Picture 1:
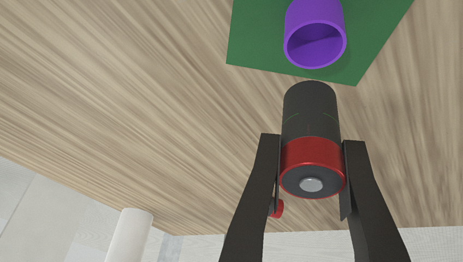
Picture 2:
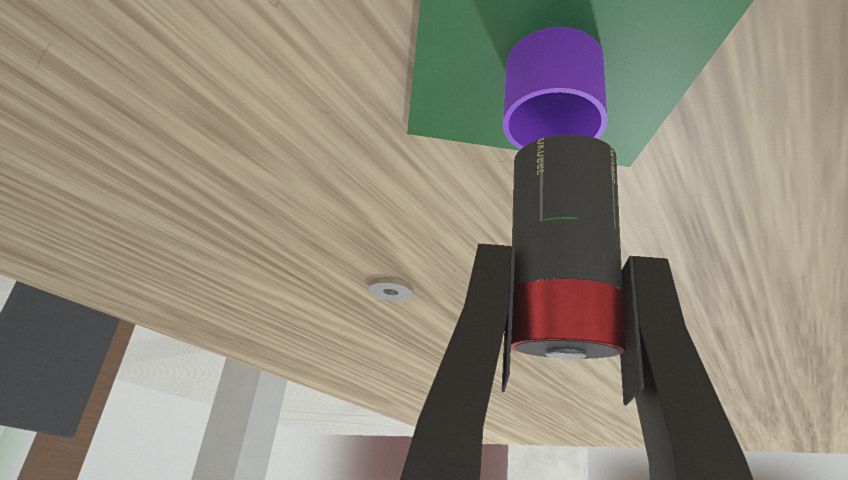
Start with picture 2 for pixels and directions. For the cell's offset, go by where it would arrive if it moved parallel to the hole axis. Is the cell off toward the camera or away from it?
toward

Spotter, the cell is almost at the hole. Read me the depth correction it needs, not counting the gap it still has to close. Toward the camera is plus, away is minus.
-14.1 mm

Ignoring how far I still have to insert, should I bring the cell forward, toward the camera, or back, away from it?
I should bring it back.

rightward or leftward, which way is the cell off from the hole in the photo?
rightward

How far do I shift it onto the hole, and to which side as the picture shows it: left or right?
2.7 mm to the left

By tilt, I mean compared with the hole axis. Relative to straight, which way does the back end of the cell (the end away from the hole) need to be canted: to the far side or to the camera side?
Camera side

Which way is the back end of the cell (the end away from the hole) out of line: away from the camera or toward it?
Away from the camera
